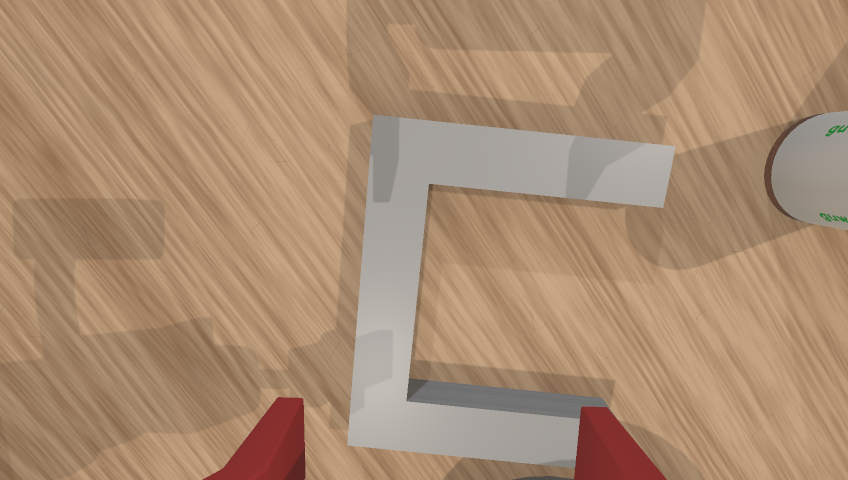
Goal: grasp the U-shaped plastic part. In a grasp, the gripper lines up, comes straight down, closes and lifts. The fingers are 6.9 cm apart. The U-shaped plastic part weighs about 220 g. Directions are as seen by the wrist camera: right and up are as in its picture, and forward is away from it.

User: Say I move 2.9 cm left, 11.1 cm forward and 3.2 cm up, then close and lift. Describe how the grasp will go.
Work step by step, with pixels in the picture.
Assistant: Open fingertips: [304, 278] and [443, 281]
Their height above the table: 1.2 cm
Way in: clear.
The fingers overlap it by 1.2 cm from their tips.
Width at the pads: 2.7 cm
Once gripped, the pads press on it head-on.
Weight: about 220 g
Center of mass: [466, 295], 3.9 cm horizontally from the middle of where it's gripped
The pads can hold that.
Answer: It's held firmly, and lifts cleanly.
